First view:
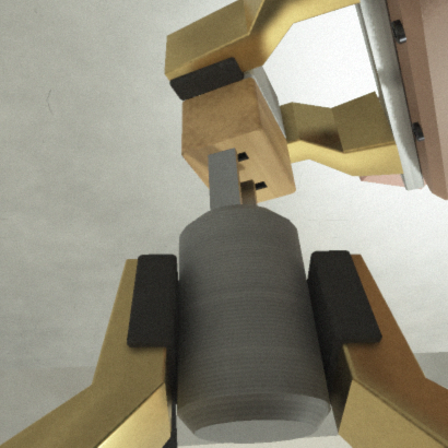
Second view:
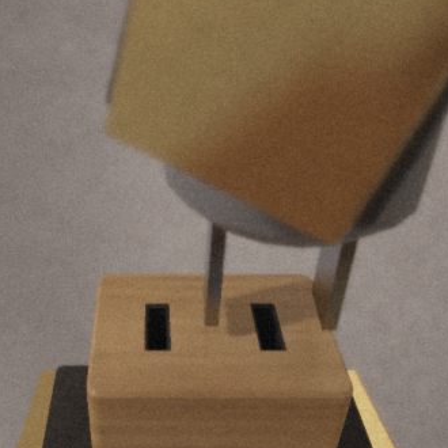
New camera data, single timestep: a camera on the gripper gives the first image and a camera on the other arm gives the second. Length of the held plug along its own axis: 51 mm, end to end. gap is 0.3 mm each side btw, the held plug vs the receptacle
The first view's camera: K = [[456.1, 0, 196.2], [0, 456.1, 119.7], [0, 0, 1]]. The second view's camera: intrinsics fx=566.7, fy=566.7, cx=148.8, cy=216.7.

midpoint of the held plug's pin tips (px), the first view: x=232, y=168
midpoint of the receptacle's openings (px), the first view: x=241, y=174
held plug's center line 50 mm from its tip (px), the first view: x=254, y=428
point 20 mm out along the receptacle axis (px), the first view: x=249, y=251
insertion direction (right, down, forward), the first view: [-0.02, -0.73, 0.69]
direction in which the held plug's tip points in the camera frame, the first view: [-0.02, -0.73, 0.69]
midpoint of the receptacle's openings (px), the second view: x=212, y=326
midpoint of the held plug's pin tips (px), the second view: x=266, y=311
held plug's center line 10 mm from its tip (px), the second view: x=277, y=239
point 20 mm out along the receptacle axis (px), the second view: x=225, y=173
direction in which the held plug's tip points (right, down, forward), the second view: [0.00, 0.84, 0.55]
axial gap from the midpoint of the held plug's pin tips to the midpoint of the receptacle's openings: 2 mm
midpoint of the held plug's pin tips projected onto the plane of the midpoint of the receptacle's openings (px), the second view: x=264, y=324
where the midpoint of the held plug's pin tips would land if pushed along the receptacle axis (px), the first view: x=231, y=161
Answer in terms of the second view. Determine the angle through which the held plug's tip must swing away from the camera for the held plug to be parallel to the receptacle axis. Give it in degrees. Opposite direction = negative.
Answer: 0
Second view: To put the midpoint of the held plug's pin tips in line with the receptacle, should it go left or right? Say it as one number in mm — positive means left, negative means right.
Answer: 6
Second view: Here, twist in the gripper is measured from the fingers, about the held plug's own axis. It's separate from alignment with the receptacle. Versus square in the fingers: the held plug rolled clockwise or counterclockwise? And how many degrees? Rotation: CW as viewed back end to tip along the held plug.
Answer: counterclockwise, 22°
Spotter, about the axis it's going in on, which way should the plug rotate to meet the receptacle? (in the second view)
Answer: Counterclockwise
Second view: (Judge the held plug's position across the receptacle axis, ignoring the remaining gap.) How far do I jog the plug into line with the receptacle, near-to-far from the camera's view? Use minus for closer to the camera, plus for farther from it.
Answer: -1 mm
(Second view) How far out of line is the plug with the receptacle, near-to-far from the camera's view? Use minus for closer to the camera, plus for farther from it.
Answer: +1 mm
